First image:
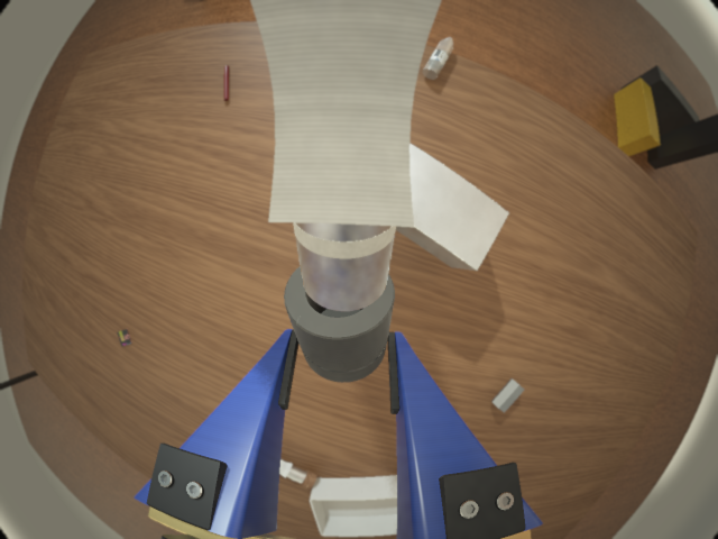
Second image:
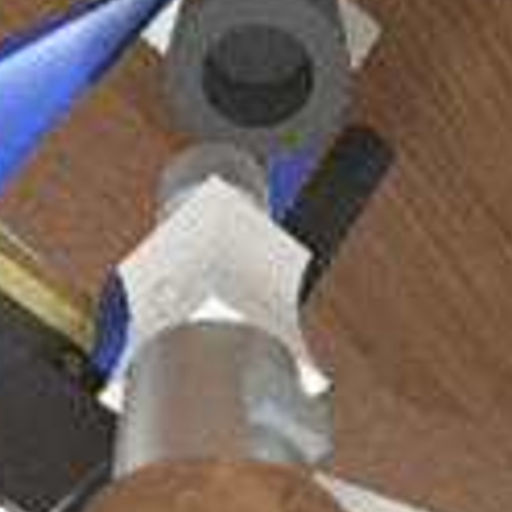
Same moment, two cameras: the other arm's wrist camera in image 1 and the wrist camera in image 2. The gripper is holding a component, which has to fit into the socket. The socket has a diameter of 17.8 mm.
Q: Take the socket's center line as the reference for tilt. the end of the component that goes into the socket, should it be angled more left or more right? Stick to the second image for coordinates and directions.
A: right

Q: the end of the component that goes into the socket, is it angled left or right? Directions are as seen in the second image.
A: left

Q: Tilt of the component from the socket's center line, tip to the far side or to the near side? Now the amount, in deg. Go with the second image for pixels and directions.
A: 0°

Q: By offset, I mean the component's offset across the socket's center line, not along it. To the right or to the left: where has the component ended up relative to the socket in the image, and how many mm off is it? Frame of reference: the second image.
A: To the left, 5 mm

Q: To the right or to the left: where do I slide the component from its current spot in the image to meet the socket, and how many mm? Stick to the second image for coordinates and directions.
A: To the right, 5 mm

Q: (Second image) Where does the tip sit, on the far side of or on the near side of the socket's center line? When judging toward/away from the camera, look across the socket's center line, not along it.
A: far side

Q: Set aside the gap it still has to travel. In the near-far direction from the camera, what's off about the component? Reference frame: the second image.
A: It's too far from the camera.

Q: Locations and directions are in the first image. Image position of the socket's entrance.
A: [338, 289]

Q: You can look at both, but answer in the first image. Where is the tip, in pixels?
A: [344, 279]

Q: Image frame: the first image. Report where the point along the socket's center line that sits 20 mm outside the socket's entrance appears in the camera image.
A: [333, 229]

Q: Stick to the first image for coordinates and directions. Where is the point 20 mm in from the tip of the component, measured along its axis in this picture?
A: [345, 181]

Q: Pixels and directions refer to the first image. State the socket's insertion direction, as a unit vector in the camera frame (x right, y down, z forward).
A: [0.00, 0.68, 0.74]

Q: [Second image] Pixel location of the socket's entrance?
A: [257, 77]

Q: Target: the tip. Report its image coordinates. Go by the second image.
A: [213, 189]

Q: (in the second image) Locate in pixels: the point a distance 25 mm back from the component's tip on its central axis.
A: [213, 284]

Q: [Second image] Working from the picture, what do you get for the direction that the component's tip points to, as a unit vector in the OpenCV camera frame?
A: [-0.05, -0.60, 0.80]

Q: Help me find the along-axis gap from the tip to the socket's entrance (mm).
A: 18

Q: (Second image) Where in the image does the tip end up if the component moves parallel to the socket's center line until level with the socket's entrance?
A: [219, 137]

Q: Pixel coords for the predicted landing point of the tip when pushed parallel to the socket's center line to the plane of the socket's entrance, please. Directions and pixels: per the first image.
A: [347, 328]
